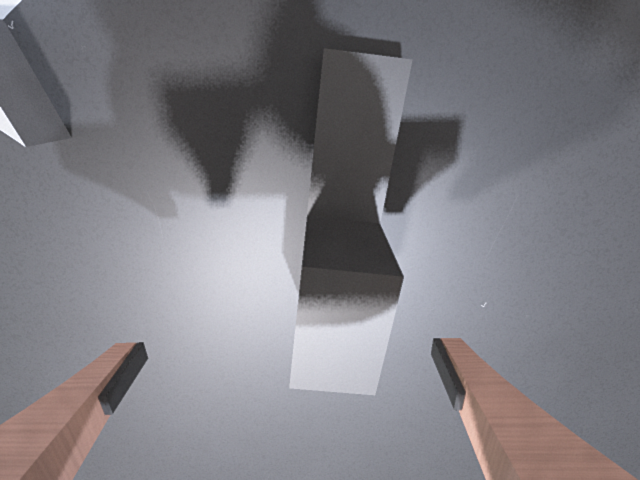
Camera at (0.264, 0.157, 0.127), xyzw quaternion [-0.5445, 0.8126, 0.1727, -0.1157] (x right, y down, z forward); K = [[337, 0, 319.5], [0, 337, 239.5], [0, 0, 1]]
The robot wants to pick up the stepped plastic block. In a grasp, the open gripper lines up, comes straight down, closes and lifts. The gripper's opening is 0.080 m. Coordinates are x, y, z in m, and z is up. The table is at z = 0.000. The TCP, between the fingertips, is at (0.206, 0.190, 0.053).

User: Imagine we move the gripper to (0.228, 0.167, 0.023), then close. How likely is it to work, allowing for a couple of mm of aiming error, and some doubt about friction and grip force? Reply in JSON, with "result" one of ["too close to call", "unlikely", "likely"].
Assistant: {"result": "unlikely"}

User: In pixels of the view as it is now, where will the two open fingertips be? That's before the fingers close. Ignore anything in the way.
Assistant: (211, 215) and (456, 211)
